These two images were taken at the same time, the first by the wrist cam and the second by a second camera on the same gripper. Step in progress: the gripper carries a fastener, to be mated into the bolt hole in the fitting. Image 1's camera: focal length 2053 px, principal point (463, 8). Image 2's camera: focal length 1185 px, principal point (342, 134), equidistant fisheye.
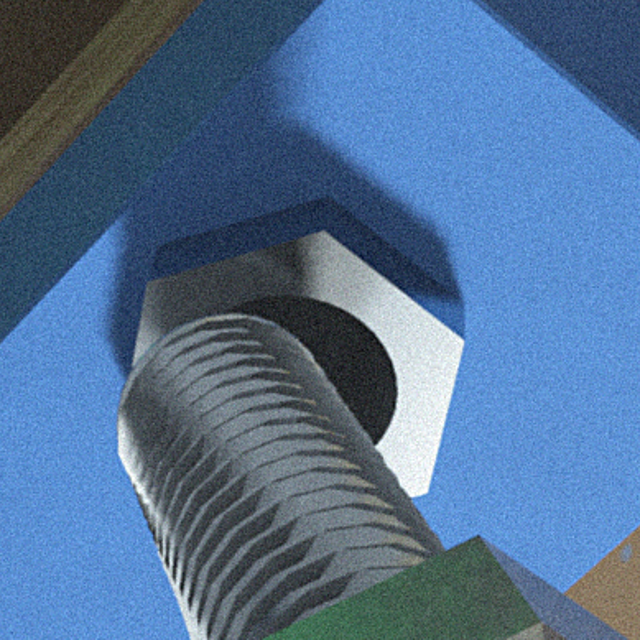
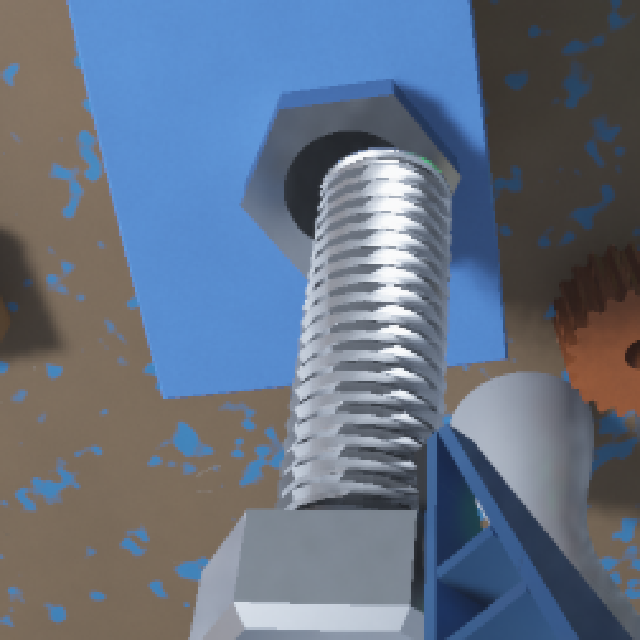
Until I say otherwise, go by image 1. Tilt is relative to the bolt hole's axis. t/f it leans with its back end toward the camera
true
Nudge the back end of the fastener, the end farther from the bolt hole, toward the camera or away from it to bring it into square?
Away from it
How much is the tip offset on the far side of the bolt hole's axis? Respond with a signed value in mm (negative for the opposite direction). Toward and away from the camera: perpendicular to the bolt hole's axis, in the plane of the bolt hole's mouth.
-1
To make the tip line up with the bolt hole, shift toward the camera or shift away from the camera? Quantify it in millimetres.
Away, 1 mm
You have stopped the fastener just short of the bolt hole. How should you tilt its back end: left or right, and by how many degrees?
Left, 16°
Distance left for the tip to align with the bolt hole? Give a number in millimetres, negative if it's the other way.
-6
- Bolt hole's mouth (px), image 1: (290, 389)
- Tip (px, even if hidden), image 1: (219, 410)
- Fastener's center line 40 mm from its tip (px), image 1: (331, 622)
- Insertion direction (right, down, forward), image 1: [0.00, -0.37, 0.93]
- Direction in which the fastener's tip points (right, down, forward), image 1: [-0.32, -0.21, 0.93]
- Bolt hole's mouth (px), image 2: (350, 191)
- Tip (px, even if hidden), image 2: (386, 192)
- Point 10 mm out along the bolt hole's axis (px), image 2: (350, 219)
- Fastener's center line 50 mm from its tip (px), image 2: (360, 481)
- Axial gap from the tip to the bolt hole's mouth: 7 mm
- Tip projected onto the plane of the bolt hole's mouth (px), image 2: (385, 173)
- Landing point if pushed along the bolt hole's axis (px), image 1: (228, 369)
